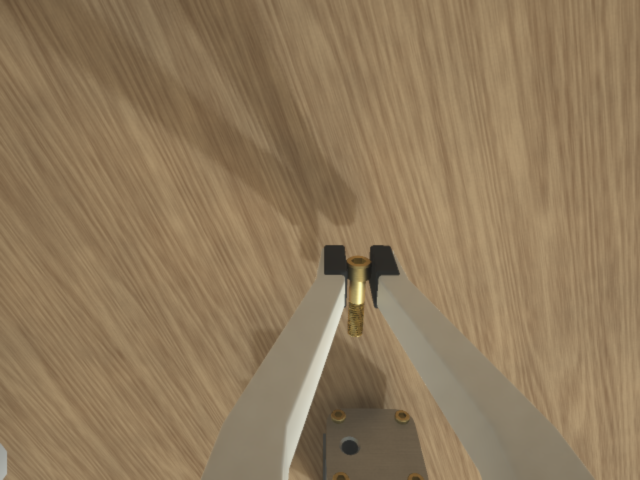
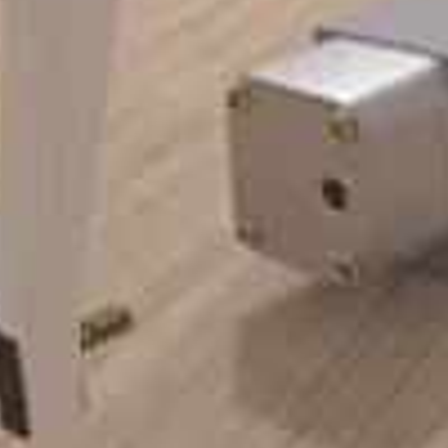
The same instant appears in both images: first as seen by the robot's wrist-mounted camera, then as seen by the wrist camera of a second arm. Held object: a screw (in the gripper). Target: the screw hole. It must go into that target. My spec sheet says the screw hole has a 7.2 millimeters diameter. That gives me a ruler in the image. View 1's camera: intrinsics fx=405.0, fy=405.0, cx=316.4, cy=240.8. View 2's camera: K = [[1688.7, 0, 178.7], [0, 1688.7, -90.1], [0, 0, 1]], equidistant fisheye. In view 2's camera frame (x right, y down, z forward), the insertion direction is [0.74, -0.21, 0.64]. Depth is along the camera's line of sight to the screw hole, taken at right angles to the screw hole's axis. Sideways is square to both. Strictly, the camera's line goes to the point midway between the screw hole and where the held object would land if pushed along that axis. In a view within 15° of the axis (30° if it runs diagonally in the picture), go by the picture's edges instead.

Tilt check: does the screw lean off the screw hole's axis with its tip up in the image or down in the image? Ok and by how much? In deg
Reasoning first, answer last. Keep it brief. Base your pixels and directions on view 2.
Tip at [125, 317]
10 mm back along its center line: [83, 336]
If it were straight, that would be at [83, 336]
The difference has a component of 0.0 px down in the image
At about 5.5 px/mm, that's 0.0 / 5.5 = 0.0 mm
Its tail end leans asin(0.0 / 10) = 0° that way
Answer: 0°
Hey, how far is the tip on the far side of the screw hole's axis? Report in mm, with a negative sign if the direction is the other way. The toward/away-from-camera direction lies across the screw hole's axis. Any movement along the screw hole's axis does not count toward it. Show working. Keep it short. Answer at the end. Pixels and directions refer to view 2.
View 2: tip at [125, 317], screw hole at [331, 196]
View 1: tip at [354, 332], screw hole at [349, 445]
Let g be the gap along the axis, d the offset away from view 2's camera, and s the offset downward in view 2
s ≈ 4.2 mm
In view 2 it looks 43.8 mm out along the axis: 0.75 g + 0.66 d - 0.01 s = 43.8
In view 1 it looks -0.4 mm across the axis (right is positive): 0.78 d - 0.62 s = -0.4
Solving: g = 56.0 mm, d = 2.8 mm
Answer: +2.8
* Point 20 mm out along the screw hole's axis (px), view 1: [351, 411]
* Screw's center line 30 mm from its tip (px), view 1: [358, 263]
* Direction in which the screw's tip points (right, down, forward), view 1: [0.00, 0.90, 0.43]
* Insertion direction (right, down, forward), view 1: [0.00, 0.90, 0.43]
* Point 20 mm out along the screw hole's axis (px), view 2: [262, 229]
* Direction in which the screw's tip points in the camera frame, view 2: [0.74, -0.21, 0.64]
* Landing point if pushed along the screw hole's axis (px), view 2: [332, 219]
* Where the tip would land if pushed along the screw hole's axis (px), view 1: [349, 435]
